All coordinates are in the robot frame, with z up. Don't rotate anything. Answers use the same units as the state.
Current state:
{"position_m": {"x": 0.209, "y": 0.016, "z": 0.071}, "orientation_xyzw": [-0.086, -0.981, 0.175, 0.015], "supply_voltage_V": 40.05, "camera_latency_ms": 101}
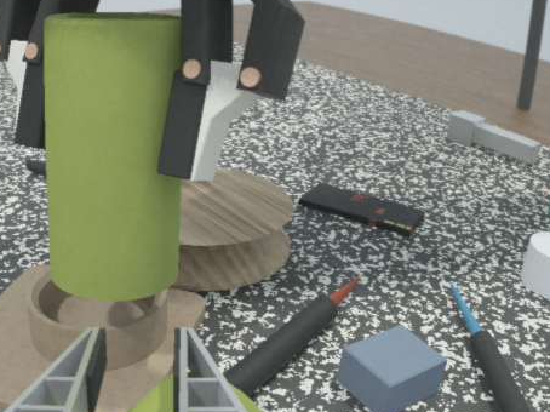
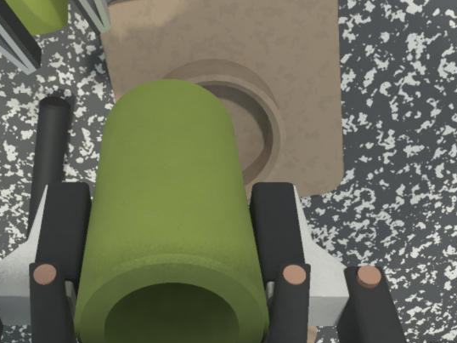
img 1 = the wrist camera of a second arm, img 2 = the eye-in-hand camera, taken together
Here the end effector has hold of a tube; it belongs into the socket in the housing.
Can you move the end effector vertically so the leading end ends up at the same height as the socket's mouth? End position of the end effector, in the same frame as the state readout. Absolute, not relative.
{"x": 0.209, "y": 0.016, "z": 0.055}

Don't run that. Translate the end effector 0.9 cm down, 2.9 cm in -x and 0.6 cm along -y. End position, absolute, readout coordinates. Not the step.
{"x": 0.180, "y": 0.010, "z": 0.062}
